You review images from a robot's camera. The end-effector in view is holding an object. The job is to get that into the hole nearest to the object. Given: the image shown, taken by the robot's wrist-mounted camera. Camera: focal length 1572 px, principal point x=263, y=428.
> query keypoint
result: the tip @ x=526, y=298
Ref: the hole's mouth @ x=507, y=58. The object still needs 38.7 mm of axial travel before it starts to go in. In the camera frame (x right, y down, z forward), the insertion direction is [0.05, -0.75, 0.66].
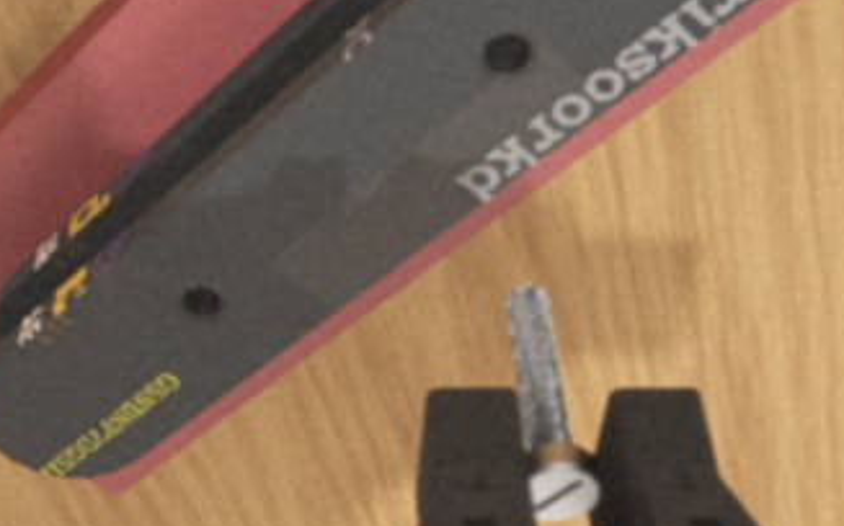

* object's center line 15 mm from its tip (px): x=544, y=415
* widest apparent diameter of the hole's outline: 49 px
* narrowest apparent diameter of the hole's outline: 40 px
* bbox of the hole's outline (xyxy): [483, 37, 531, 78]
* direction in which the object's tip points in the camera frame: [0.00, -0.75, 0.66]
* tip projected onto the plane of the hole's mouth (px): x=506, y=58
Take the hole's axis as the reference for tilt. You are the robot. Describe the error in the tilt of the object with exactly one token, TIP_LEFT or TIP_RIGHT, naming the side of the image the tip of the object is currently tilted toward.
TIP_LEFT
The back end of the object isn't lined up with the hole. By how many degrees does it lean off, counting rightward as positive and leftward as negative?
+3°
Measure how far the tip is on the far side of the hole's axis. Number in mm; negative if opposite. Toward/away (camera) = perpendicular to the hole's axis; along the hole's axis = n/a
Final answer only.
0.1
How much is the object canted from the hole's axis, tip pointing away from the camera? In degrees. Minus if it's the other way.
-1
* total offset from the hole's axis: 0.2 mm
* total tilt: 3 degrees
